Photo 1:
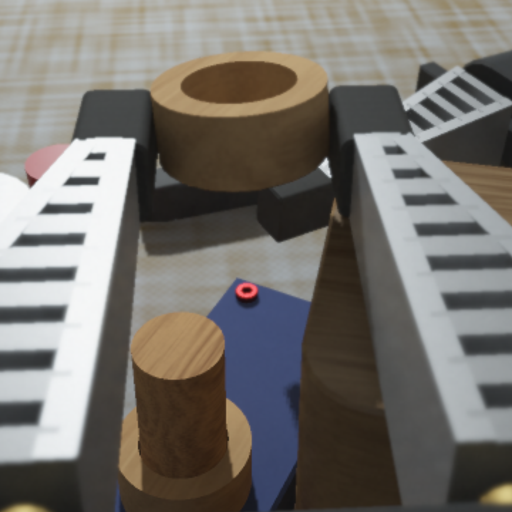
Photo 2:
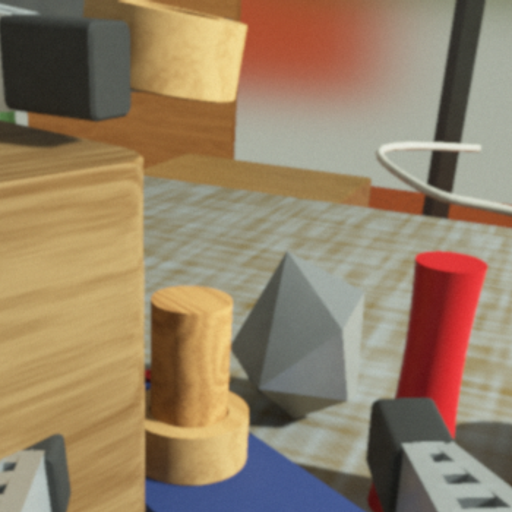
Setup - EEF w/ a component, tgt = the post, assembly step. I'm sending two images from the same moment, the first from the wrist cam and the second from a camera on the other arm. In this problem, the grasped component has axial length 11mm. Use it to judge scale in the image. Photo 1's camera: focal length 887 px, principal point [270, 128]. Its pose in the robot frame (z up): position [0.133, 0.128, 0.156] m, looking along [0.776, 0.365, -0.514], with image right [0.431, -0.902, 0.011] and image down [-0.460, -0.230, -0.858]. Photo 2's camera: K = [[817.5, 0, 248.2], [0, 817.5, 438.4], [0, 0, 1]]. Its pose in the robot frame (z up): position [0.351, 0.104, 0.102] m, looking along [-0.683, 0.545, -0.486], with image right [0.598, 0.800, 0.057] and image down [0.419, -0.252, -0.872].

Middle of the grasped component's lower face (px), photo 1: [244, 151]
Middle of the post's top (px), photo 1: [177, 344]
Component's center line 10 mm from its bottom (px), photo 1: [239, 87]
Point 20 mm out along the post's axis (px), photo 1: [172, 250]
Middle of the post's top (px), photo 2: [191, 299]
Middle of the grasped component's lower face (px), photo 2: [157, 85]
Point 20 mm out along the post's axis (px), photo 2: [194, 193]
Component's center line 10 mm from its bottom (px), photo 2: [166, 15]
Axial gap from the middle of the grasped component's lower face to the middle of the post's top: 38.7 mm
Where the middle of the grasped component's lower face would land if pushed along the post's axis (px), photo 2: [157, 315]
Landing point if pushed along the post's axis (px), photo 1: [245, 347]
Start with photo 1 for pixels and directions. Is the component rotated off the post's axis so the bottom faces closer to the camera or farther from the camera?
Closer
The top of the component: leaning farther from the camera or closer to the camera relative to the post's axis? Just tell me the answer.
Farther
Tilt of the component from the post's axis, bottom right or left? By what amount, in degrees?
Right, 3 degrees
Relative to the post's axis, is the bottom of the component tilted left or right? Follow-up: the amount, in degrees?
Right, 3 degrees
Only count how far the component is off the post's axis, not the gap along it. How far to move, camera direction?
1.4 mm away from the camera.
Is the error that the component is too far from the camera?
No
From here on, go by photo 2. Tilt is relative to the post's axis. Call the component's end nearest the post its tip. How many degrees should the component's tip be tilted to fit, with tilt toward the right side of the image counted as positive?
8°
